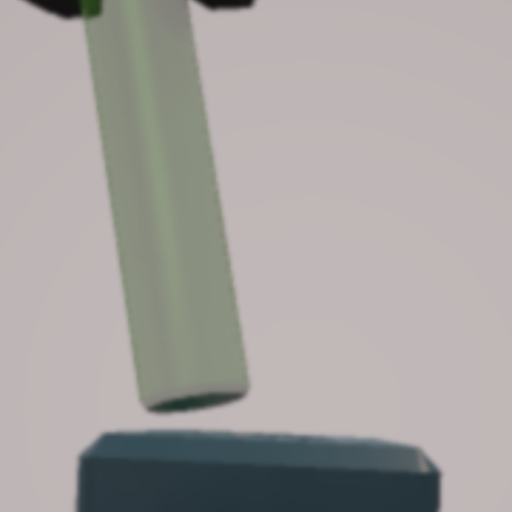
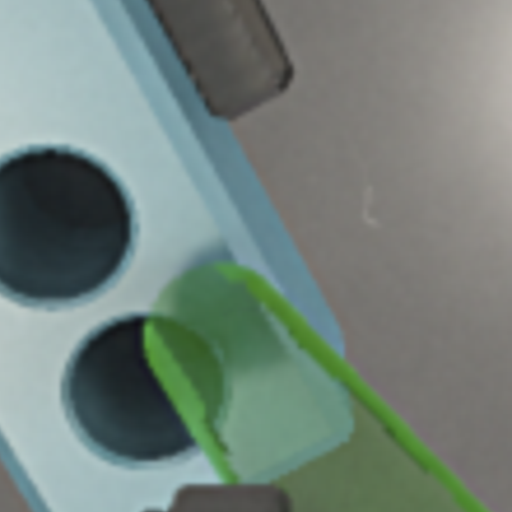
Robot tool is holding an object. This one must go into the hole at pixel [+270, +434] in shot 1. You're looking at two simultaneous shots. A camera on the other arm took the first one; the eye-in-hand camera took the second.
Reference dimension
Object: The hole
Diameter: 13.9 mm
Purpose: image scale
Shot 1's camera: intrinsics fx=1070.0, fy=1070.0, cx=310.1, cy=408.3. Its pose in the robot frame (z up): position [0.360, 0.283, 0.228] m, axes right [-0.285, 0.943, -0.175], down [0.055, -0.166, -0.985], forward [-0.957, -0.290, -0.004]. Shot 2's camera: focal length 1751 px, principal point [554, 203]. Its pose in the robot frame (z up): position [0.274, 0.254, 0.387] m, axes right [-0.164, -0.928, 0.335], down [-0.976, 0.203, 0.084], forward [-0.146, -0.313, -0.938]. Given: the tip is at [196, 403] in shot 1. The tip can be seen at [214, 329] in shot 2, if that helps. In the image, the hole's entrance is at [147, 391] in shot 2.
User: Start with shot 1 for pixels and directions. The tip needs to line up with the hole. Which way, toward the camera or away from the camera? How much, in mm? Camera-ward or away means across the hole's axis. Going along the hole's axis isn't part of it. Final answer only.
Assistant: away, 2.5 mm
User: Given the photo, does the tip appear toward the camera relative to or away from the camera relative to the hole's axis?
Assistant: toward
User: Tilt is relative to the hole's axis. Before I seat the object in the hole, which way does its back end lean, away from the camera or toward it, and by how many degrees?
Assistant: Away from the camera, by 8 degrees.
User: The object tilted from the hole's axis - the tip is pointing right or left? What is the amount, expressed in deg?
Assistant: right, 12°
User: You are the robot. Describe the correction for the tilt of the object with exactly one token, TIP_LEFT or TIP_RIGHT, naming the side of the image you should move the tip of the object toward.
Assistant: TIP_LEFT
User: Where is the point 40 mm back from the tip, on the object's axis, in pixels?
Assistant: [146, 80]
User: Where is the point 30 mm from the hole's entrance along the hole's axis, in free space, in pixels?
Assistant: [282, 183]
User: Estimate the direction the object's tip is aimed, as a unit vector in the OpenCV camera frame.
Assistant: [0.17, 0.98, -0.13]
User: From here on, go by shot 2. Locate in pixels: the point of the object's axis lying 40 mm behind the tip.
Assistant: [336, 487]
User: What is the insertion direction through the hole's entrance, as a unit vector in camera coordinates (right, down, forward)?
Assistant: [-0.15, -0.20, 0.97]
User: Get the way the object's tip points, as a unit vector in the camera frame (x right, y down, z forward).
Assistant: [-0.38, -0.21, 0.90]
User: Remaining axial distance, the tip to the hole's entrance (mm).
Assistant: 3.3 mm
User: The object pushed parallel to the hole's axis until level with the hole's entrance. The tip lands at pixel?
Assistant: [216, 319]
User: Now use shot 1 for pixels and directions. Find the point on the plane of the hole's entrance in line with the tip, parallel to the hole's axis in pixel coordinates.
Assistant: [195, 431]
